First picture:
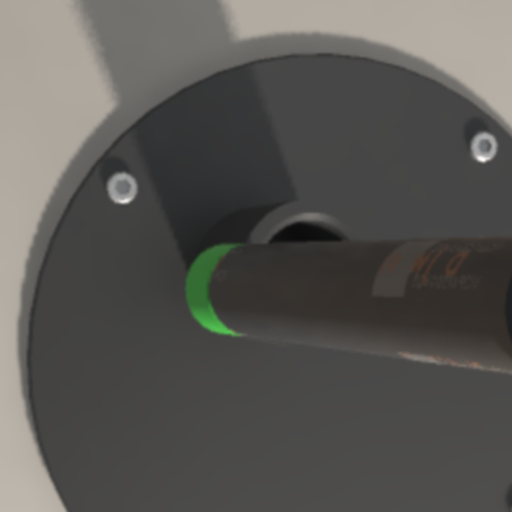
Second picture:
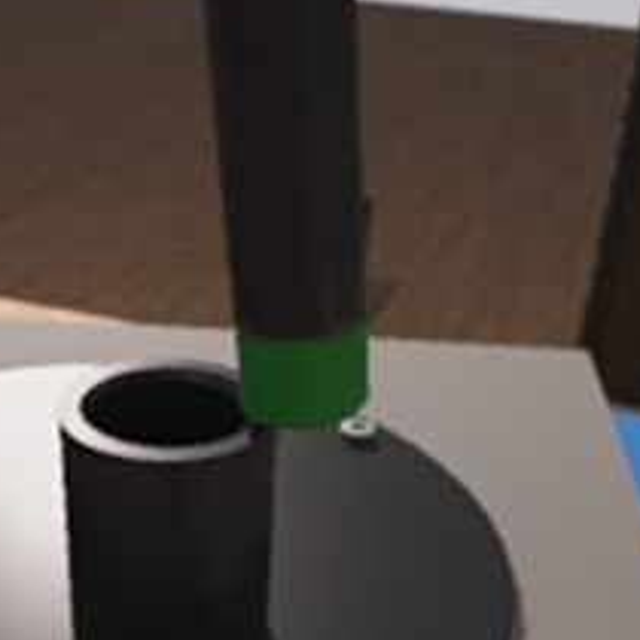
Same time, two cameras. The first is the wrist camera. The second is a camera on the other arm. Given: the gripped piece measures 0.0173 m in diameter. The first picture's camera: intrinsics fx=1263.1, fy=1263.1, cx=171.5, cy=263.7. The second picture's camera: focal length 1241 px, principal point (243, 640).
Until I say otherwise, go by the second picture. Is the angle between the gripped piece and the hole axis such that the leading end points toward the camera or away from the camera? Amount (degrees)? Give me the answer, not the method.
Toward, 1°
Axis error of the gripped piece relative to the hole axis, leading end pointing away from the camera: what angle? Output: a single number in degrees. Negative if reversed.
-1
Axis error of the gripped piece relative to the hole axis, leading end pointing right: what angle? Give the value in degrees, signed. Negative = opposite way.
+7
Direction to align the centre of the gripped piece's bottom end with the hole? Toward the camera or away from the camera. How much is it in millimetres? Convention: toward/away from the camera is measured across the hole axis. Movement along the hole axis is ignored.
Away, 1 mm
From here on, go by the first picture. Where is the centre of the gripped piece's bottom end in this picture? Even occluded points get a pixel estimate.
(225, 288)
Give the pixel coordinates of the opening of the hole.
(312, 274)
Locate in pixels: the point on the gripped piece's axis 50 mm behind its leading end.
(347, 295)
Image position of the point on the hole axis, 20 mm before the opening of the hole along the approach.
(348, 275)
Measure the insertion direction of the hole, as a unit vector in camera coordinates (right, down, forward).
[-0.23, 0.00, 0.97]
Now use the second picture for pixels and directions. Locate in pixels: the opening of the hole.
(168, 405)
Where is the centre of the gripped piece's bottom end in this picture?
(305, 404)
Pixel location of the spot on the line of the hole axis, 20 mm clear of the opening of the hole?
(167, 261)
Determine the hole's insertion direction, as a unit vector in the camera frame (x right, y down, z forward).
[-0.03, 0.79, 0.61]
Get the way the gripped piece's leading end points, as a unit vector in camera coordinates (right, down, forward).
[0.09, 0.81, 0.58]
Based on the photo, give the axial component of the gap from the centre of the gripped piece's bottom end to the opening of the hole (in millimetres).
1 mm
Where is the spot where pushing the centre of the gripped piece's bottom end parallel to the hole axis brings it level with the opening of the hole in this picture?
(305, 412)
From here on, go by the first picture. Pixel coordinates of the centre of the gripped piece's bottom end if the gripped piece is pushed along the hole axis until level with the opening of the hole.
(223, 288)
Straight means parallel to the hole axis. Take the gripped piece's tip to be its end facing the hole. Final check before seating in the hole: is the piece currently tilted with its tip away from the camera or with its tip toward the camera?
It is tilted with its tip 7° toward the camera.
